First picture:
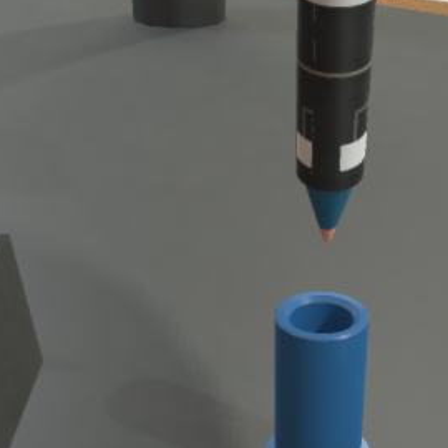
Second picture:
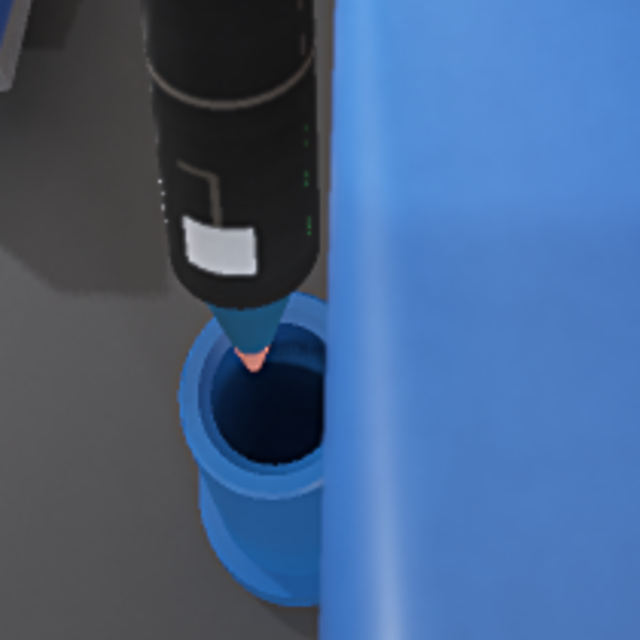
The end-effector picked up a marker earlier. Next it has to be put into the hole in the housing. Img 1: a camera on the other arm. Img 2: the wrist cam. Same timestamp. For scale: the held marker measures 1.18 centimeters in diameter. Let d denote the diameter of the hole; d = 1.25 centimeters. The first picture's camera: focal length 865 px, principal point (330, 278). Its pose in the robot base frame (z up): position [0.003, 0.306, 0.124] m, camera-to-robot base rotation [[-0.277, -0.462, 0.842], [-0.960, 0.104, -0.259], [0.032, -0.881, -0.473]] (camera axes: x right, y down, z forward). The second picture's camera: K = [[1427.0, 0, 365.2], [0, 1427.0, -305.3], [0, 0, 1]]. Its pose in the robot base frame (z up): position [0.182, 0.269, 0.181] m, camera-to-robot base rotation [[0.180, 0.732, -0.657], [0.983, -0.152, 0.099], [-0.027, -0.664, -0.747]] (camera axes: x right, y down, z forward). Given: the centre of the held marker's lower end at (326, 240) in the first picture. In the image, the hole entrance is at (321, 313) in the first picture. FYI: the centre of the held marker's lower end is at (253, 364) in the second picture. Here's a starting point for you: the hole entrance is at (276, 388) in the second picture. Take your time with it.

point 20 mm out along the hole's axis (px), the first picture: (325, 218)
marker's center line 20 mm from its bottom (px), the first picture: (330, 152)
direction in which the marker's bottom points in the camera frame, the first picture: [-0.03, 0.72, 0.70]
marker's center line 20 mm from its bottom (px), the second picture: (242, 210)
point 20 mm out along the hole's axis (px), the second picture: (258, 315)
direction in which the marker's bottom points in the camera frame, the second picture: [0.00, 0.84, 0.54]
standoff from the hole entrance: 15 mm
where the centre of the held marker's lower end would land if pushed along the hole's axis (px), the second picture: (267, 413)
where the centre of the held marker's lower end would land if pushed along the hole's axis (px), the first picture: (324, 307)

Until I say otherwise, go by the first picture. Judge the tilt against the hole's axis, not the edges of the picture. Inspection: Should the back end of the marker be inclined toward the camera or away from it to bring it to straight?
The back end should be inclined 16° away from the camera.

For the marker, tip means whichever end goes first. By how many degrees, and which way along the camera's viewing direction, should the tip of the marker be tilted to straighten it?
16° toward the camera

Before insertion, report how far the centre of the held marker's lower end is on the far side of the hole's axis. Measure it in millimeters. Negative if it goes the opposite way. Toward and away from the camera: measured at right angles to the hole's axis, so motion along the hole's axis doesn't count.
2

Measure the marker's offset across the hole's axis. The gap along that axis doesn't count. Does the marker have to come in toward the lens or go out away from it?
in

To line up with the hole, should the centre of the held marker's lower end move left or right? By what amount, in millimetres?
0 mm
